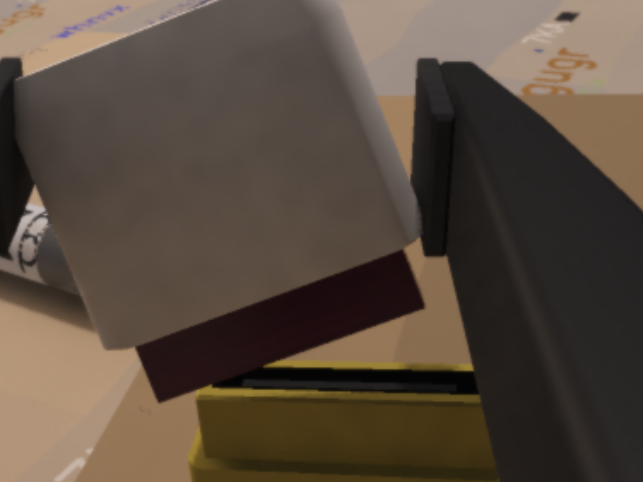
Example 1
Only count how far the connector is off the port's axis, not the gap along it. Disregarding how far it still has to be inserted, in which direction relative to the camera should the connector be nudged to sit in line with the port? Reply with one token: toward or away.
away
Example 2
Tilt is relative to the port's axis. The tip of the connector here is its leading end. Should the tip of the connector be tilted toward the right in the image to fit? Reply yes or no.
no
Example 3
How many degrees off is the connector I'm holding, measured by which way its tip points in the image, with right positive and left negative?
16°
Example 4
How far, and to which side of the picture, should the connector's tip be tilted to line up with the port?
16° to the left
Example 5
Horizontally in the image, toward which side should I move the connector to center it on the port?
The right.
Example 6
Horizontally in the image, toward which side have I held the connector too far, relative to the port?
The left.
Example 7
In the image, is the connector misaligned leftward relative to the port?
Yes
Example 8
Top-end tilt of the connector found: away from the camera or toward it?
The top end is tilted 14° away from the camera.
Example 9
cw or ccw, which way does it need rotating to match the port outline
cw
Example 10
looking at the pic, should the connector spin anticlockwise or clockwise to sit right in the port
clockwise
